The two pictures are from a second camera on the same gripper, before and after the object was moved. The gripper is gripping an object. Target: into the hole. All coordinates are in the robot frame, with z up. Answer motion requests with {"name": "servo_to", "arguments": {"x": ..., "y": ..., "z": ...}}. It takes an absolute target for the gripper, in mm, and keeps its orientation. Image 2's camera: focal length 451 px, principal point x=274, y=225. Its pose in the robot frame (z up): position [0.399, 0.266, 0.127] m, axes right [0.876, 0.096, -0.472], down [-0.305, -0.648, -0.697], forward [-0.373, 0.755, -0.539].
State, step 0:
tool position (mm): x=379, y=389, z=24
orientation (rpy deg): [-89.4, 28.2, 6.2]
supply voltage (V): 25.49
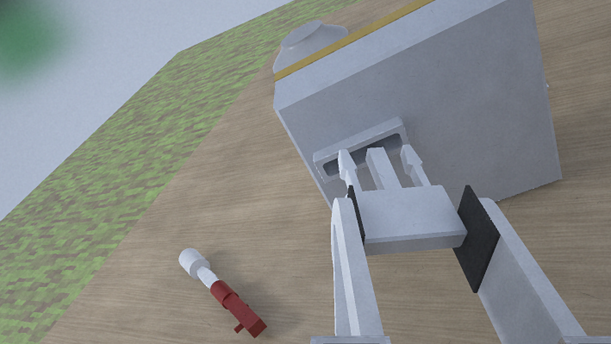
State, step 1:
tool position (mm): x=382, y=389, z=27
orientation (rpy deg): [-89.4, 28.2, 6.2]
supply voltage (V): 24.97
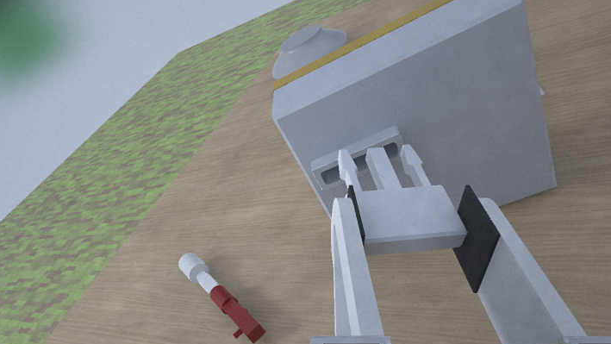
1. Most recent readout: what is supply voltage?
24.97 V
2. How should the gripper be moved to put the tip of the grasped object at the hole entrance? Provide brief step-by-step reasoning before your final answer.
Now at x=382, y=389, z=27
Move by x=-8, y=5, z=-6
x: 382 - 8 = 374
y: 389 + 5 = 394
z: 27 - 6 = 21
So: {"name": "servo_to", "arguments": {"x": 374, "y": 394, "z": 21}}
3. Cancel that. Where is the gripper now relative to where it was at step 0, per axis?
x=3, y=0, z=3
